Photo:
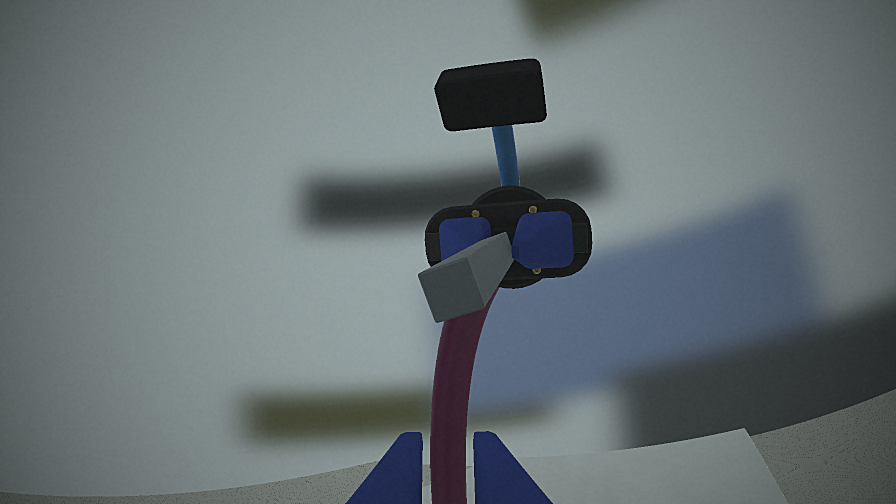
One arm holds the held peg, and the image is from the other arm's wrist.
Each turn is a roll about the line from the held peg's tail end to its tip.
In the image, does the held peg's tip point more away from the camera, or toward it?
toward
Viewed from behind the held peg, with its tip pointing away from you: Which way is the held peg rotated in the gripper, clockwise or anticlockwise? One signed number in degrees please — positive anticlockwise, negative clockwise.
-16
